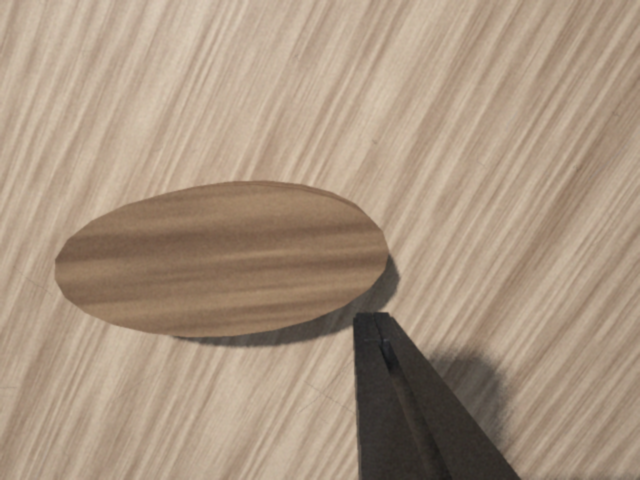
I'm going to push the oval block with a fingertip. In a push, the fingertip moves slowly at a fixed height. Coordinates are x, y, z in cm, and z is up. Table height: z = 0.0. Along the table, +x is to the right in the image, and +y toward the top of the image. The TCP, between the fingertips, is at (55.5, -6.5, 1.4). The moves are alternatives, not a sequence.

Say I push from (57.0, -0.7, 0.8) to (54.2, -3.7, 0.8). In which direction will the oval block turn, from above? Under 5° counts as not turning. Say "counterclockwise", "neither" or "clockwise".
clockwise

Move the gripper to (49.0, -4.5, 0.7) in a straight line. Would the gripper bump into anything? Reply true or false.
true

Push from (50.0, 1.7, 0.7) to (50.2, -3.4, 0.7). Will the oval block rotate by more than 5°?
No.
